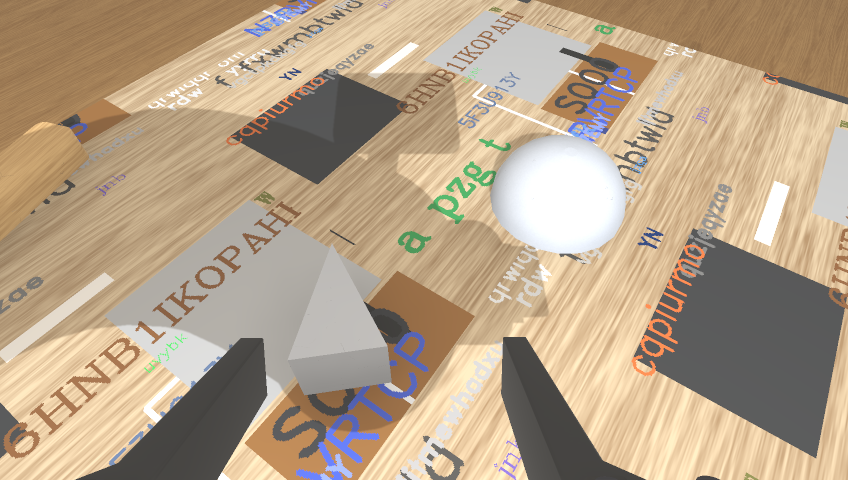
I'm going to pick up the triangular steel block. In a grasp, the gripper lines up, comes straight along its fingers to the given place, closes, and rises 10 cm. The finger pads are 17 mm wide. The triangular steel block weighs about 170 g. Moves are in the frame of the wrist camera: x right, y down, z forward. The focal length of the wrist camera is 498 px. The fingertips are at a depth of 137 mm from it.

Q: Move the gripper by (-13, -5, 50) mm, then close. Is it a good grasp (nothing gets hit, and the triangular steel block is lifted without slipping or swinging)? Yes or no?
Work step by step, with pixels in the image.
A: Open fingertips: (272, 319) and (445, 318)
Their height above the table: 13 mm
Way in: clear.
The fingers overlap it by 29 mm from their tips.
Width at the pads: 31 mm
Once gripped, the pads press on it head-on.
Weight: about 170 g
Center of mass: (341, 333)
The pads can hold that.
Answer: Yes
